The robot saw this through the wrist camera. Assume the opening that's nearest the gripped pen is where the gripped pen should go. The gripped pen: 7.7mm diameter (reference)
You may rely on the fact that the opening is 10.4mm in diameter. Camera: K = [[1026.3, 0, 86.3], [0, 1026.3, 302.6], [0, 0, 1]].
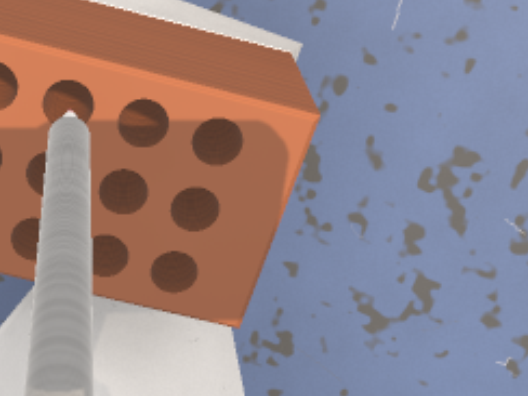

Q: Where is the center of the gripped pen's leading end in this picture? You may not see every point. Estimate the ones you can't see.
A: (70, 110)
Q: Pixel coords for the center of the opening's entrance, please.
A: (68, 104)
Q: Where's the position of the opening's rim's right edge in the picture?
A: (93, 108)
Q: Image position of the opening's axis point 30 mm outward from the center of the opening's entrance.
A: (59, 162)
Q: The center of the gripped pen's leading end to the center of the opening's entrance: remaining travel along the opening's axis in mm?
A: 0 mm
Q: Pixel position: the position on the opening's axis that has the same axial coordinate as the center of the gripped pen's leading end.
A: (68, 105)
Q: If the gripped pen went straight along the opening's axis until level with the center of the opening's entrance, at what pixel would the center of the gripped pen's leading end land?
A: (70, 110)
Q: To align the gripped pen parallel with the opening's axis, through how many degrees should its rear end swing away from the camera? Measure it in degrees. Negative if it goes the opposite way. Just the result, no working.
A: +3
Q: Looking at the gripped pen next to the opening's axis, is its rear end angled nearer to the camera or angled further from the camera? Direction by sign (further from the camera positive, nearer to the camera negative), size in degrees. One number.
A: -3
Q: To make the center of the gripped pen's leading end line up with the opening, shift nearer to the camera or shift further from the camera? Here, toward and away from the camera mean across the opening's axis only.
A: Nearer
